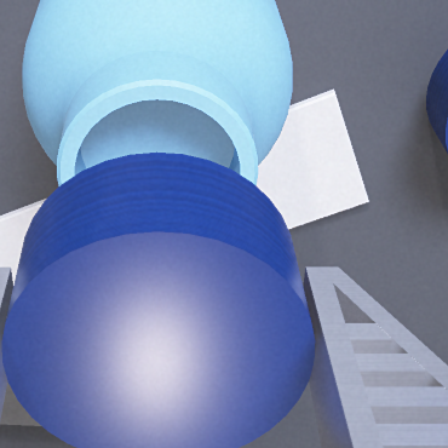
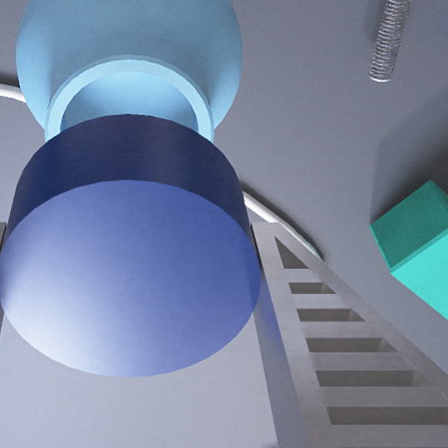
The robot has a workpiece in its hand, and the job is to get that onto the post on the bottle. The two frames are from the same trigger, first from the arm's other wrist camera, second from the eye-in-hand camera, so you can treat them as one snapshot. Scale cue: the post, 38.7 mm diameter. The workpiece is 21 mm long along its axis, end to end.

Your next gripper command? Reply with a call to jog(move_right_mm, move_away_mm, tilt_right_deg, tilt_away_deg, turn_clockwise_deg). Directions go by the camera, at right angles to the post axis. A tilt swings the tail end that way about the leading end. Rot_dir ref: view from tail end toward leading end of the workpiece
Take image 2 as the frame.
jog(0.1, 0.0, 0, 0, 0)
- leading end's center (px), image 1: (157, 273)
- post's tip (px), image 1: (157, 176)
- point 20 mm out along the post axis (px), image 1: (157, 235)
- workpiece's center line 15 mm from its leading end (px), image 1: (158, 334)
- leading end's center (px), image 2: (128, 216)
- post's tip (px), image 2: (129, 137)
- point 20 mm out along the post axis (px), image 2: (129, 185)
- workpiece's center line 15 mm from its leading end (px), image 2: (128, 267)
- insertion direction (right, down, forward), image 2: [0.00, -0.62, 0.78]
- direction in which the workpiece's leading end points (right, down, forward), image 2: [0.00, -0.62, 0.78]
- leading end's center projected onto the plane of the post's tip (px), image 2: (129, 137)
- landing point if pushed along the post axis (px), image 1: (157, 177)
